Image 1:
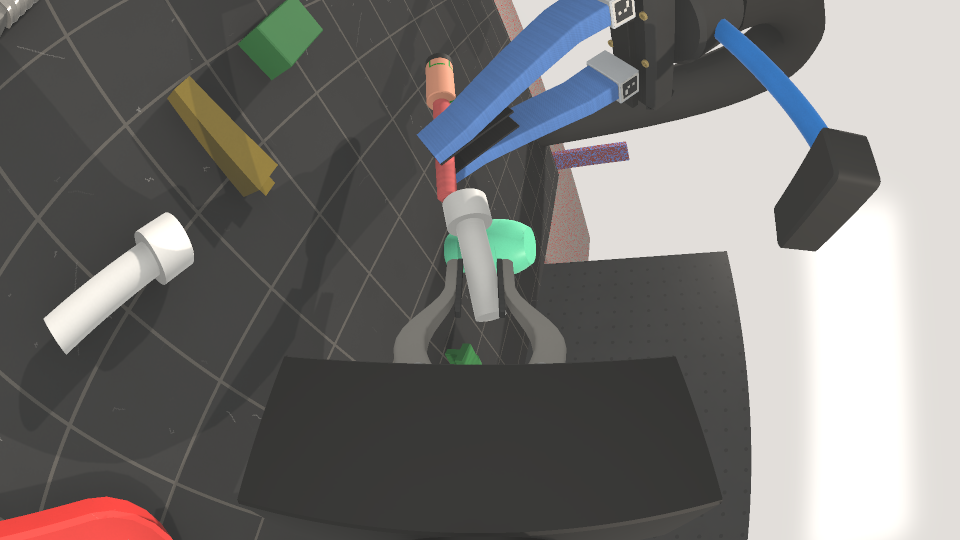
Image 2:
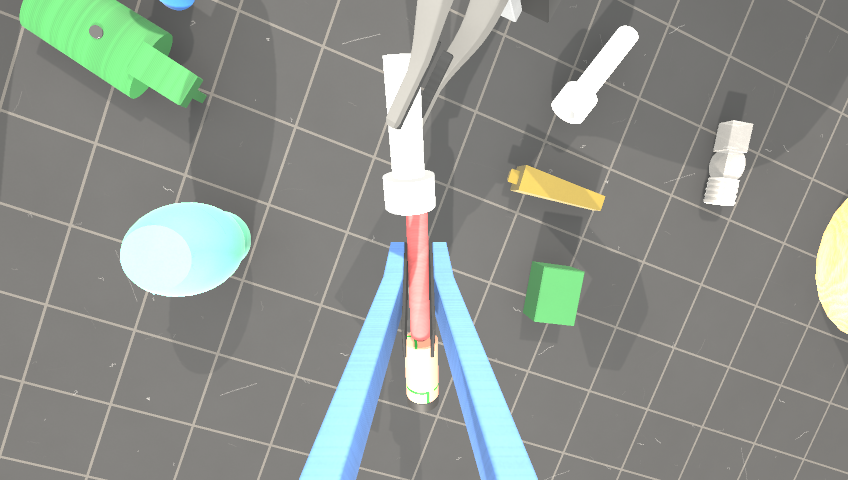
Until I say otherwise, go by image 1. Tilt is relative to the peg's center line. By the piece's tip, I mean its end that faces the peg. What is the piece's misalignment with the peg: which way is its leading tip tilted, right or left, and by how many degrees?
Left, 6 degrees
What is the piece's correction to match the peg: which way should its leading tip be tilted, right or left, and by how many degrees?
Right, 6 degrees
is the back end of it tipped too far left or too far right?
right
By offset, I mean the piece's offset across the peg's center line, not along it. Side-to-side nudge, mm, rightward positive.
-7.5 mm
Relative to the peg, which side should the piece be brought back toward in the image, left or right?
Left
